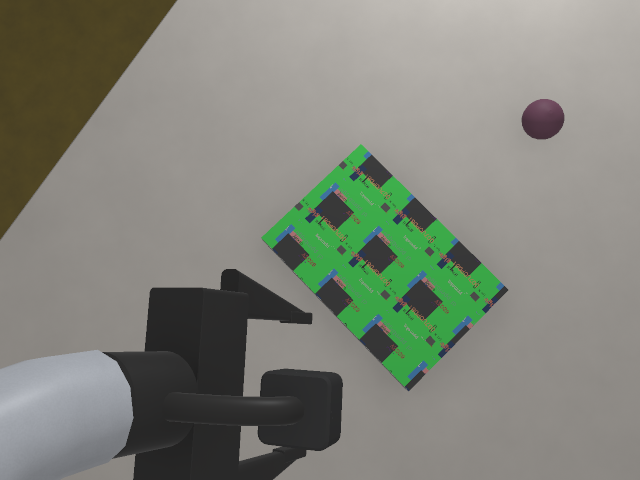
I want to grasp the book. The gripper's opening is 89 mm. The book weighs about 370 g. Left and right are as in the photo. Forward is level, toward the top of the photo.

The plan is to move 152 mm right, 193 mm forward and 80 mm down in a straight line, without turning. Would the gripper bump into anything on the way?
Yes.
